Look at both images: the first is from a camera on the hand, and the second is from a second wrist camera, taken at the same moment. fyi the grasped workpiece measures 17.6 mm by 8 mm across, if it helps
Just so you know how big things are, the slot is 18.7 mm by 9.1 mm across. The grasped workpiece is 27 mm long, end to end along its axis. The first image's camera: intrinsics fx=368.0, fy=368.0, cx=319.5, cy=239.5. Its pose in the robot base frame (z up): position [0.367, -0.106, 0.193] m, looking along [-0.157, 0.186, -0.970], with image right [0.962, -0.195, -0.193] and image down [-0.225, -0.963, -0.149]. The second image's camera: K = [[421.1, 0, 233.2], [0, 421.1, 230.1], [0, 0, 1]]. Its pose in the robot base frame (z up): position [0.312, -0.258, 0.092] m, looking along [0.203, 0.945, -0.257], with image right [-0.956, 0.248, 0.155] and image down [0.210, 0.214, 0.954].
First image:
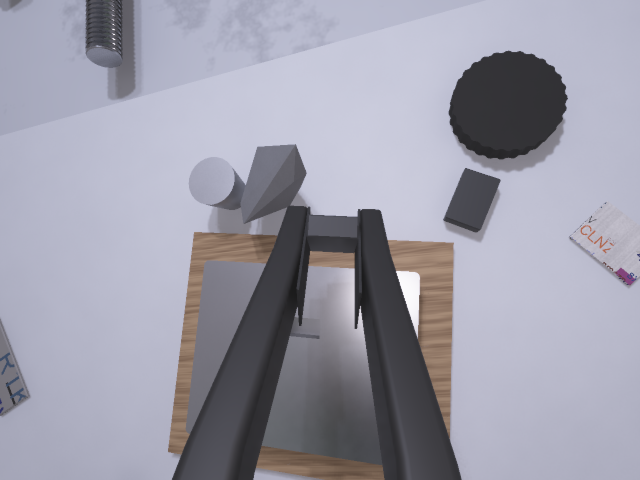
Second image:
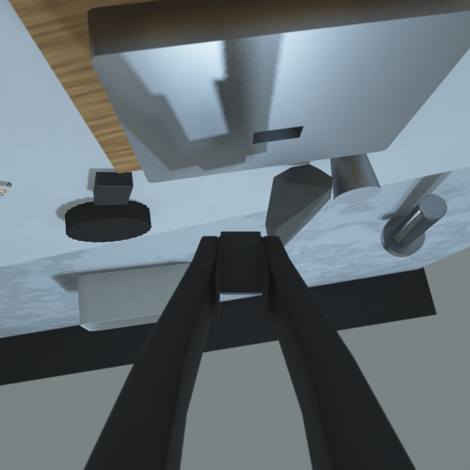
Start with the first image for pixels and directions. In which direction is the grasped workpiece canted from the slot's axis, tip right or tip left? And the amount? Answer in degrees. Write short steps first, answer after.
Tip at (332, 242)
20 mm back along its center line: (332, 231)
If it were straight, that would be at (323, 235)
The difference has a component of 8.7 px right
At about 2.75 px/mm, that's 8.7 / 2.75 = 3.2 mm
Its tail end leans asin(3.2 / 20) = 9° that way, so its tip points left
Final answer: Left, 9°
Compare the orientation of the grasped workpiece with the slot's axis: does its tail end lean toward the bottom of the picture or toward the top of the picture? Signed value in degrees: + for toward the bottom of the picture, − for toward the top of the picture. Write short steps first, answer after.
Tip at (332, 242)
20 mm back along its center line: (332, 231)
If it were straight, that would be at (323, 235)
The difference has a component of 3.4 px toward the top of the picture
At about 2.75 px/mm, that's 3.4 / 2.75 = 1.2 mm
Its tail end leans asin(1.2 / 20) = 3° that way, so its tip points toward the bottom of the picture
Final answer: -3
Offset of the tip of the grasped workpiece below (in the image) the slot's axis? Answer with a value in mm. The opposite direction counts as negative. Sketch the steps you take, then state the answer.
Tip at (332, 242), slot at (300, 327)
Gap along the axis ≈ 25.9 mm
Pushed straight in, it lands at (341, 250)
Its miss has a component of 76.7 px toward the top of the picture
Scale that way ≈ 2.11 px/mm
Offset = 76.7 / 2.11 = 36.4 mm
Final answer: -36.4
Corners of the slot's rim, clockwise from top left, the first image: (282, 316), (320, 319), (319, 339), (281, 335)
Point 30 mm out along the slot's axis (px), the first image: (282, 333)
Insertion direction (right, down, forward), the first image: [0.19, 0.15, 0.97]
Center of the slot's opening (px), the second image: (277, 135)
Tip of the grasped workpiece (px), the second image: (240, 232)
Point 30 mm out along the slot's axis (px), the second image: (292, 209)
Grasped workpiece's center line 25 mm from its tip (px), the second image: (240, 289)
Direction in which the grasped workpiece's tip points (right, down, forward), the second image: [0.00, -0.98, 0.19]
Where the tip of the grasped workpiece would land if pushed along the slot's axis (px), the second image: (231, 179)
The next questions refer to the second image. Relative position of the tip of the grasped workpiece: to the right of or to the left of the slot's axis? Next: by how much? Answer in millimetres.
Left, 22.0 mm
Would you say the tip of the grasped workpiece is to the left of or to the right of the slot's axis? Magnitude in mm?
Left, 22.0 mm
